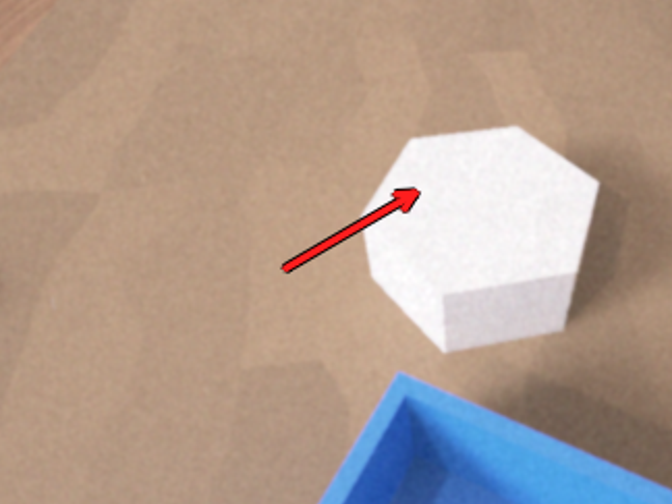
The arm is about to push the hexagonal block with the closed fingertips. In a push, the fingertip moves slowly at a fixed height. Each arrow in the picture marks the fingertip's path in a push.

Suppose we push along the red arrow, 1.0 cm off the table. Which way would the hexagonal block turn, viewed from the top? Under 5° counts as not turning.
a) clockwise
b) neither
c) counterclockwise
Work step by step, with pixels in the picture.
The push goes from (286, 268) to (414, 193).
In the picture, it goes mostly right.
The center of mass is at (483, 230). Projected to the push's height, it's at (483, 239).
The push's line passes above the center of mass.
Pushing right, above the center of mass, turns it clockwise.
Answer: a
